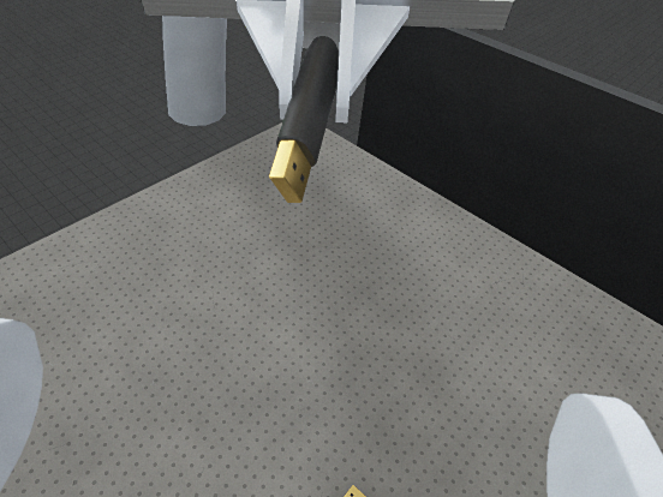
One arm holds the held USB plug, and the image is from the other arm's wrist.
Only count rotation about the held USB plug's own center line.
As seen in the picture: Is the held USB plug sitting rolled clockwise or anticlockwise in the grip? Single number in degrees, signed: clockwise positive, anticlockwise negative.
-22
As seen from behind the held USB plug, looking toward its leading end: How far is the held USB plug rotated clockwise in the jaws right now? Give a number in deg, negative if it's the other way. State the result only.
22
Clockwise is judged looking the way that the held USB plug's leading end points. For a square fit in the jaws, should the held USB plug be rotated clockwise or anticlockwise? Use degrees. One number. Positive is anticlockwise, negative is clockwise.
22
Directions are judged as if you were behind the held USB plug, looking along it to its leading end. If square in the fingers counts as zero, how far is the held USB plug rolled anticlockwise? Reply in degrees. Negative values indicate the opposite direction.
-22
